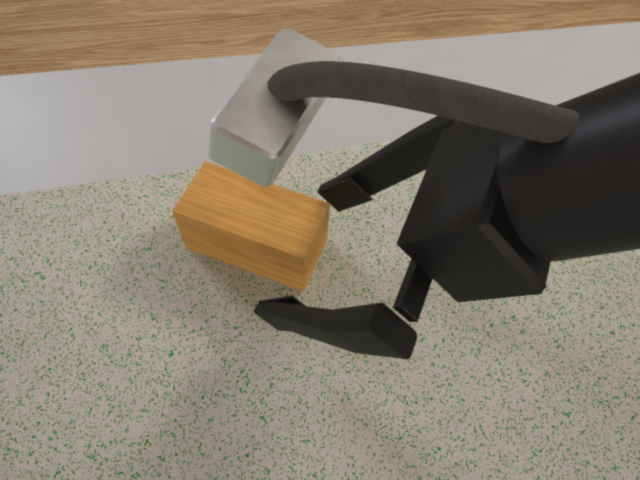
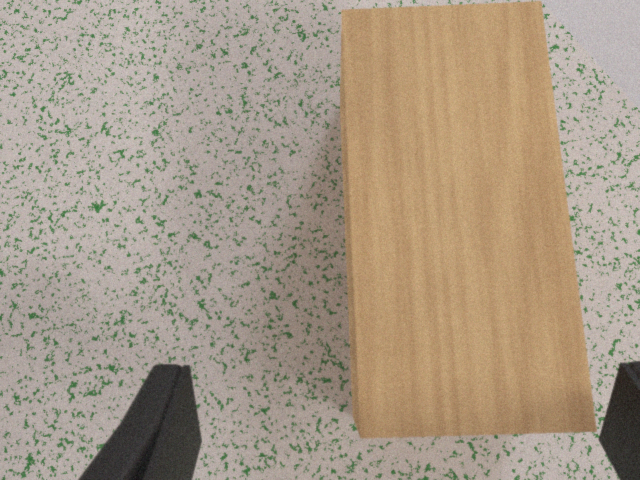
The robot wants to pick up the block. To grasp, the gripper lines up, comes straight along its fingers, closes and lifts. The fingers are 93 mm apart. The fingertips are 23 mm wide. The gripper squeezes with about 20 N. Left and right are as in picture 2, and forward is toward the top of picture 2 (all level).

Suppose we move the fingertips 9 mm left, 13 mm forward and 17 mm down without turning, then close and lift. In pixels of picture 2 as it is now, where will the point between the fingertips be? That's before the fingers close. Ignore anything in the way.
(358, 346)

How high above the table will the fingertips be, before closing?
21 mm

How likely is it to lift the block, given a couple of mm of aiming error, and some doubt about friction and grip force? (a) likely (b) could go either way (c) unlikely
b
